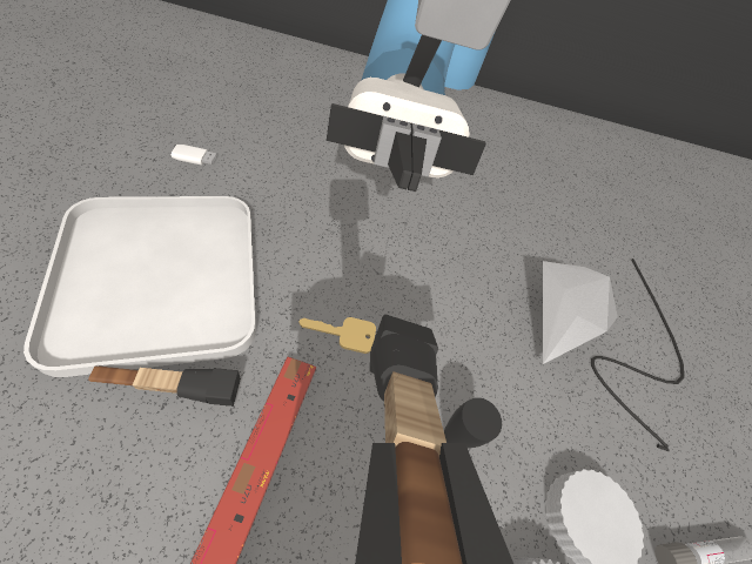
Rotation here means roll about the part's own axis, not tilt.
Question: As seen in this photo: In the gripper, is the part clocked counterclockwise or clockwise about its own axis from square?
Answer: clockwise
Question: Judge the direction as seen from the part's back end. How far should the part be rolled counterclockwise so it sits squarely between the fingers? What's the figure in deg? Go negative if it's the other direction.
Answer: 19
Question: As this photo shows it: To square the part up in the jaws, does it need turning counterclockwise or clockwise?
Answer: counterclockwise
